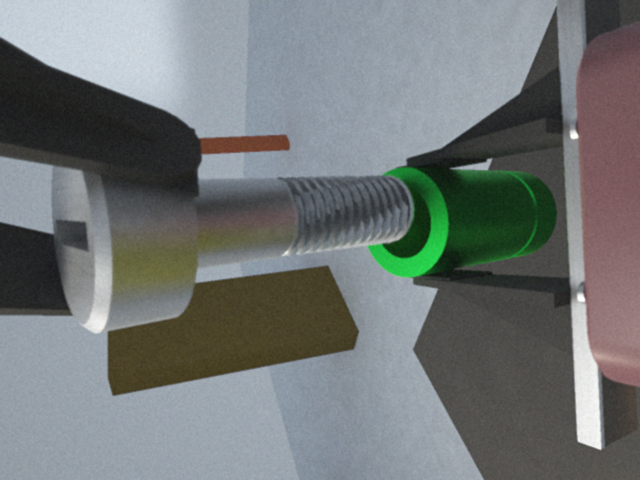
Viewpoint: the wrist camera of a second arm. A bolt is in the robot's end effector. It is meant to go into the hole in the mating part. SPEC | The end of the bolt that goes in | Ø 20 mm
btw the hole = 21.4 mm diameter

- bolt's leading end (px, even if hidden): x=390, y=208
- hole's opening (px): x=401, y=222
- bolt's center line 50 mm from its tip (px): x=240, y=220
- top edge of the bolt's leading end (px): x=388, y=178
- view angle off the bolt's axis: 43 degrees
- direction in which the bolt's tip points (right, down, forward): [0.78, -0.09, 0.62]
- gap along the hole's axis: 0.3 cm

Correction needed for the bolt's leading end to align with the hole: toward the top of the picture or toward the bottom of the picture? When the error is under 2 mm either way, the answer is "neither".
down

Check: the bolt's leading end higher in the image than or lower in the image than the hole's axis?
higher

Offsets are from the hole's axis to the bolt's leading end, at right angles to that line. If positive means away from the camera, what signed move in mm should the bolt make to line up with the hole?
-2 mm

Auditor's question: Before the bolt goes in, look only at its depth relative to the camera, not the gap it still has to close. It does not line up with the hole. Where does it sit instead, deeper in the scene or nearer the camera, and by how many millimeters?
Deeper in the scene, 2 mm

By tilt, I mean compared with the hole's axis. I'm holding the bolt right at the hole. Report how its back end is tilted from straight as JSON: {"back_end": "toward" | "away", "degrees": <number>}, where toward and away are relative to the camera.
{"back_end": "away", "degrees": 2}

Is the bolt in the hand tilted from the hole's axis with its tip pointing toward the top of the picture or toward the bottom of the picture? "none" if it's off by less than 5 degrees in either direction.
none

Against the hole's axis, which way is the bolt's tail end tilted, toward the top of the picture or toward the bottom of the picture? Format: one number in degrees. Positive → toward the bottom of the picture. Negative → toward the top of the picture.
1
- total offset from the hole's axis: 0.5 cm
